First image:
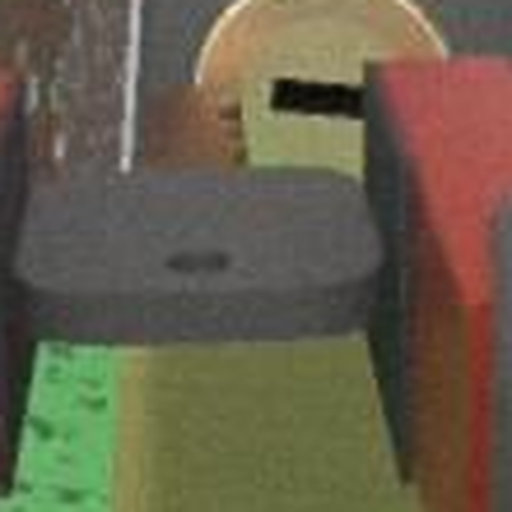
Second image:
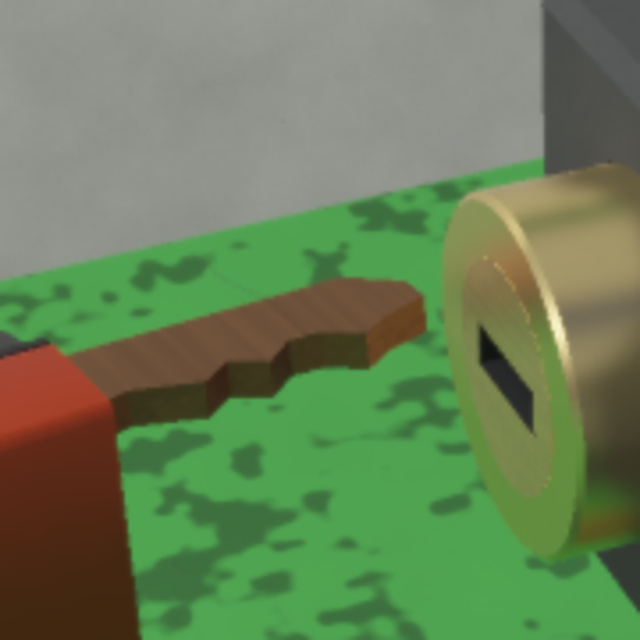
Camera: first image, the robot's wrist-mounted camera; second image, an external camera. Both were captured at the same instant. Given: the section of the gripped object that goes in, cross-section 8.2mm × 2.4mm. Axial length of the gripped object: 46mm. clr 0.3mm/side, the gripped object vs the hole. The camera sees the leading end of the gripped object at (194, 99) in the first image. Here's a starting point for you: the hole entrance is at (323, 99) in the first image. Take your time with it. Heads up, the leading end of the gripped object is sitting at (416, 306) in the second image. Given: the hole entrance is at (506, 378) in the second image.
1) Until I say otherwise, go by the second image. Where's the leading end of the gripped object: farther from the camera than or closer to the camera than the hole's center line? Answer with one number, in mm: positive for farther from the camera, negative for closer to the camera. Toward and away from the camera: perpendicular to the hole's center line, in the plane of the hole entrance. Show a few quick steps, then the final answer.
The second image: tip at (416, 306), hole at (506, 378)
The first image: tip at (194, 99), hole at (323, 99)
Let g be the gap along the axis, d the offset away from the second image's camera, and s the offset downward in the second image
s ≈ -5.3 mm
In the second image it looks 4.3 mm out along the axis: 0.95 g + 0.3 d = 4.3
In the first image it looks -10.7 mm across the axis (right is positive): -0.82 d + 0.57 s = -10.7
Solving: g = 1.6 mm, d = 9.4 mm
=> 9.4
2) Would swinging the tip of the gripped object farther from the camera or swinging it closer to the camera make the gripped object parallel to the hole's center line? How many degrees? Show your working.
If it were straight, the gripped object would be seen about 73° from end-on
It's seen about 68° from end-on
Its back end leans 73 - 68 = 5° closer to the camera, so its tip points farther from the camera
=> 5° closer
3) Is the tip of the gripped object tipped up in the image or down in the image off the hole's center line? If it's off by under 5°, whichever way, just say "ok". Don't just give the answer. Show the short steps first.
Tip at (416, 306)
10 mm back along its center line: (265, 349)
If it were straight, that would be at (258, 340)
The difference has a component of 10.7 px down in the image
At about 16.92 px/mm, that's 10.7 / 16.92 = 0.6 mm
Its back end leans asin(0.6 / 10) = 3° that way, so its tip points up in the image
=> ok
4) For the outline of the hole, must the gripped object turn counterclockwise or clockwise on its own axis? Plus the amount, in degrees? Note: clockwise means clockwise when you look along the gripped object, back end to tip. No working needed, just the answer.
6° clockwise
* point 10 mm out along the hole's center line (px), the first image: (319, 133)
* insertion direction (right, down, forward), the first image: [0.09, -0.26, 0.96]
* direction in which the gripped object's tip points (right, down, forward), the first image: [-0.02, -0.28, 0.96]
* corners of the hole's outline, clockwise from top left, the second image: (478, 319), (534, 393), (535, 437), (479, 363)
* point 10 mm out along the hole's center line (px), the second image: (343, 414)
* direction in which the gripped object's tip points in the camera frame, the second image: [0.89, -0.24, 0.39]
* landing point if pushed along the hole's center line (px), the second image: (441, 300)
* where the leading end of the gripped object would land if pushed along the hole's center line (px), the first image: (196, 94)
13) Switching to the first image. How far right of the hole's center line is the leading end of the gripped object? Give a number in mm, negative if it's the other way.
-10.5
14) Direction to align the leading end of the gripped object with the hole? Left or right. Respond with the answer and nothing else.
right
